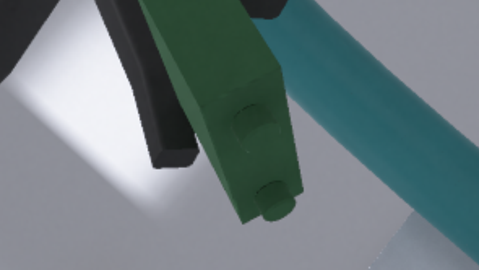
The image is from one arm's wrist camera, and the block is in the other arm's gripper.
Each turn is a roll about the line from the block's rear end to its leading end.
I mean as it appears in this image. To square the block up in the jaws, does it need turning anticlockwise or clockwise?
Clockwise

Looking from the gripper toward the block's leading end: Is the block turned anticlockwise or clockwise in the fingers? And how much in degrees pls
Clockwise, 30.3 deg
